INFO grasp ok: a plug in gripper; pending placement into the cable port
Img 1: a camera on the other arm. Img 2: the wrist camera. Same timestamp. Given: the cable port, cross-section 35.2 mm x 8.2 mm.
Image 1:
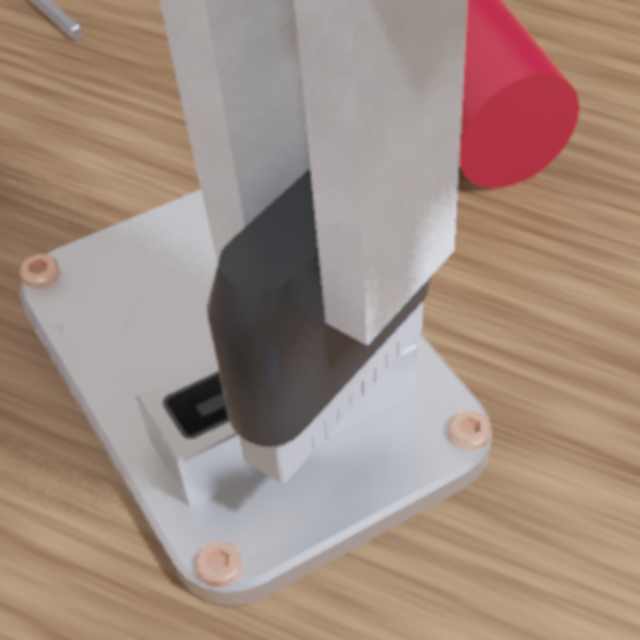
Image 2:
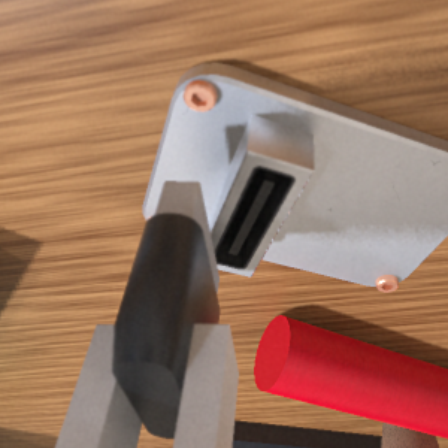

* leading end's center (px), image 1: x=336, y=392
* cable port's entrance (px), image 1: x=279, y=369
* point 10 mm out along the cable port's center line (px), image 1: x=273, y=326
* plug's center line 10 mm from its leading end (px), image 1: x=333, y=348
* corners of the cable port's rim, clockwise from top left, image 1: x=164, y=400, x=362, y=306, x=389, y=339, x=188, y=437
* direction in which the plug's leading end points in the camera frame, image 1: [0.00, 0.55, 0.84]
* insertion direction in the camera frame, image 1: [0.00, 0.55, 0.84]
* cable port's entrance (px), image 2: x=249, y=223
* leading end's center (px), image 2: x=194, y=235
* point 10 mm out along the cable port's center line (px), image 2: x=245, y=258
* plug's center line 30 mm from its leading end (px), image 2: x=167, y=364
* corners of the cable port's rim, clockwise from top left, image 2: x=257, y=167, x=293, y=178, x=243, y=268, x=212, y=261
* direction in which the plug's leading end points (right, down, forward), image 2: [0.01, -0.70, 0.72]
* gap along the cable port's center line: 4.3 mm
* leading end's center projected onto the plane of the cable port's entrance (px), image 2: x=197, y=220
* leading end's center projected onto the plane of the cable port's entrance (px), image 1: x=337, y=409

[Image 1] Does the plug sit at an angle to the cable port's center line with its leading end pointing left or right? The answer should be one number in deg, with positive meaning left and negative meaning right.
0

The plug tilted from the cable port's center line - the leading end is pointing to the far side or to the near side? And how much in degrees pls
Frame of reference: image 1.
0 degrees

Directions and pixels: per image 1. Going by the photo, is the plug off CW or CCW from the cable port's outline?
It's off 22° CCW.

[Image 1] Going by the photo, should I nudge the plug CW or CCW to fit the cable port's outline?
Nudge it 22° CW.

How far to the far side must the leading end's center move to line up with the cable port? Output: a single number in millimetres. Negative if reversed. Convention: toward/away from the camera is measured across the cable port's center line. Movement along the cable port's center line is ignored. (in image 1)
8.6

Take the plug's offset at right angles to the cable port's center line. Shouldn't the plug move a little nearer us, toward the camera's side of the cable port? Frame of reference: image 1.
No
